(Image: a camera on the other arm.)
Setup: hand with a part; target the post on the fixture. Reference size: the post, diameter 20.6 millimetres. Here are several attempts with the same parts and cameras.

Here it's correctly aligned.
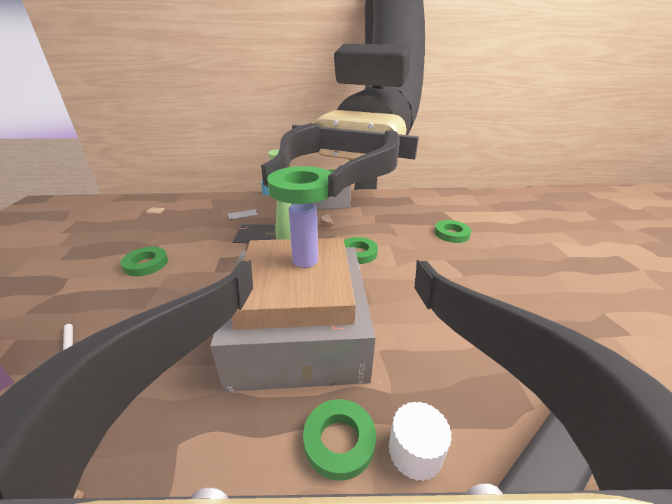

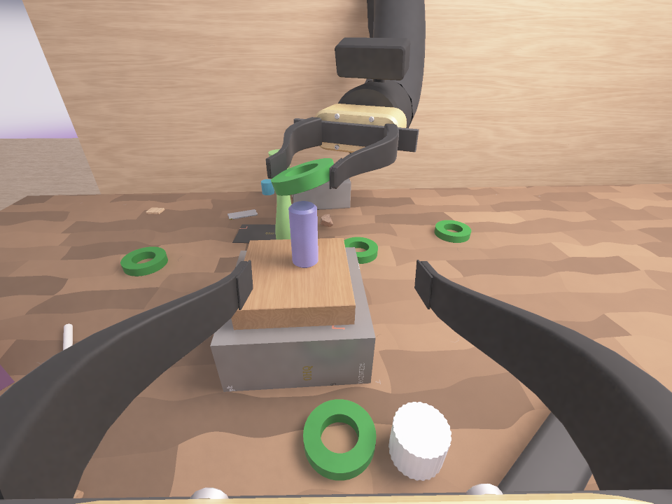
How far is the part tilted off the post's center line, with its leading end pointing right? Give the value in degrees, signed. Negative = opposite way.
17

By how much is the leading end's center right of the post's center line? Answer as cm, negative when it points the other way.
0.3
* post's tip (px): (302, 205)
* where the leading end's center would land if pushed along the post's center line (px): (307, 201)

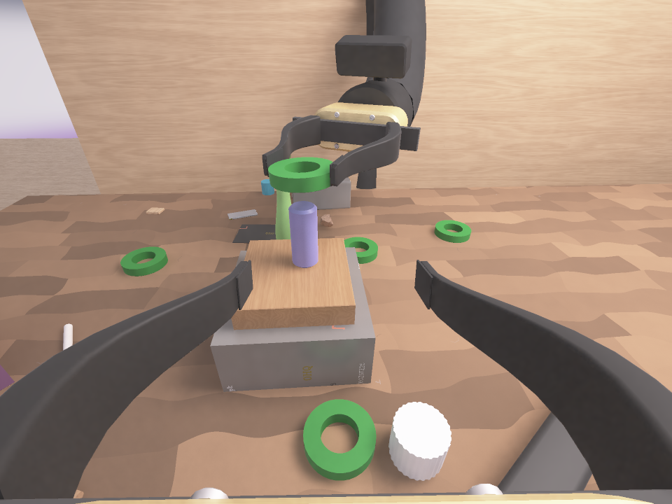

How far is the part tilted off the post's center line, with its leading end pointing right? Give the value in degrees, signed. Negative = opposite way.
2

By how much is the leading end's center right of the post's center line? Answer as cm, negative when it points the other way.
0.1
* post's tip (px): (302, 205)
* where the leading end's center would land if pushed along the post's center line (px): (304, 204)
